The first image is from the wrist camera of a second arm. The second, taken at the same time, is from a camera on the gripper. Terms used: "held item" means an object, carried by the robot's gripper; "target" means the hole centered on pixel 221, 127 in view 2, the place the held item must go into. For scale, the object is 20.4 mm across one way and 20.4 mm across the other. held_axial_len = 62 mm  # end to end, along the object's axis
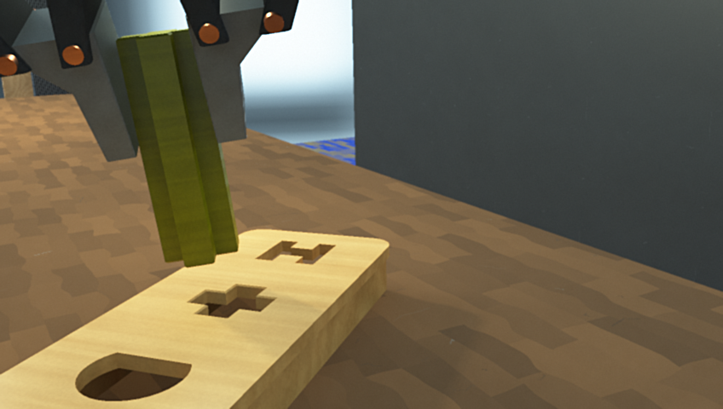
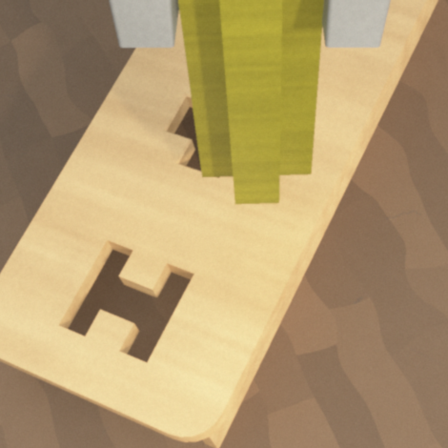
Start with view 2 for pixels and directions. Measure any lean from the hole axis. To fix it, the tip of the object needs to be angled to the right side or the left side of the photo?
It needs to be angled to the right side.
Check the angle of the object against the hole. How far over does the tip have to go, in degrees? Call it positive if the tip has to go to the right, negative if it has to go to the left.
+6°
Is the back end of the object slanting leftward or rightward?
It slants rightward.
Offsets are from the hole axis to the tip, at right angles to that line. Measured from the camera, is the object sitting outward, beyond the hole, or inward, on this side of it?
Inward
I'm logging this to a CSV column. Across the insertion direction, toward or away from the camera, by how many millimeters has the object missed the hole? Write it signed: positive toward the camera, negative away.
16.1
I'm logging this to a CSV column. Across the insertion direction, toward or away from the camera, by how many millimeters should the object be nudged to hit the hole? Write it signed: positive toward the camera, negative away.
-16.1
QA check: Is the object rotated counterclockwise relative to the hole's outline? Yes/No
Yes
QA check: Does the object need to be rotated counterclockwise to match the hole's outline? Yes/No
No
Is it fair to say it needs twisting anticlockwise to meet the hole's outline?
No
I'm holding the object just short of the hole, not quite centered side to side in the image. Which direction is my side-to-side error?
Rightward.
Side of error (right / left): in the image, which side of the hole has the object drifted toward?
Right
